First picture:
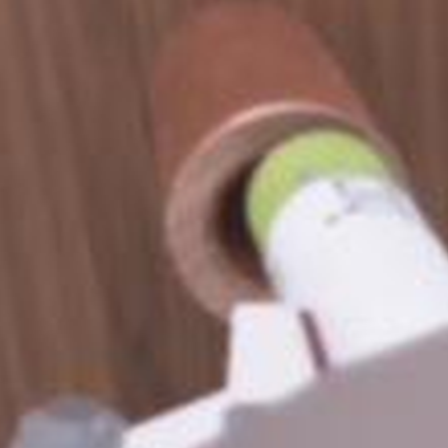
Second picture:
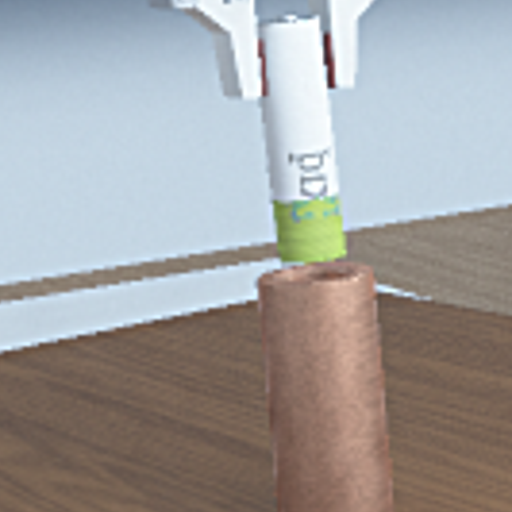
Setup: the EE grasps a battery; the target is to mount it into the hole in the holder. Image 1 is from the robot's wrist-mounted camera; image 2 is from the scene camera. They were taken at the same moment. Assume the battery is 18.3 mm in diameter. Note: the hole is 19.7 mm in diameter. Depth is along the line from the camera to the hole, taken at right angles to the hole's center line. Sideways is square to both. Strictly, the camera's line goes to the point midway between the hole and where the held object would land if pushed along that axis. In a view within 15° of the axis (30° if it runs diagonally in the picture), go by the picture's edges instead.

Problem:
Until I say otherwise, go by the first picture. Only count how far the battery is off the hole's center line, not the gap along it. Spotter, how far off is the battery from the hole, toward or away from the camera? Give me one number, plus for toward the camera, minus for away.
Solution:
+3.7 mm
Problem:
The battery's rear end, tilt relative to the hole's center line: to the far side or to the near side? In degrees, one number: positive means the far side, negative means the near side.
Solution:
+1
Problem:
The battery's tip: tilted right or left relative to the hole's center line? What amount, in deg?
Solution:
Left, 1 degree
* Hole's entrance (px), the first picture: (293, 226)
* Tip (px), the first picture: (320, 202)
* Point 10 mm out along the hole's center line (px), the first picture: (303, 254)
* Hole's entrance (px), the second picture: (314, 273)
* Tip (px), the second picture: (312, 257)
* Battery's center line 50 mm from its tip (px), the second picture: (291, 75)
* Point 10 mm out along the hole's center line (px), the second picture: (311, 237)
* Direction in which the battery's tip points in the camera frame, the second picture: [0.12, 0.99, 0.12]
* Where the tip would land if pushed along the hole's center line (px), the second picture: (314, 277)
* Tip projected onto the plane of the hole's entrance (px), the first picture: (314, 188)
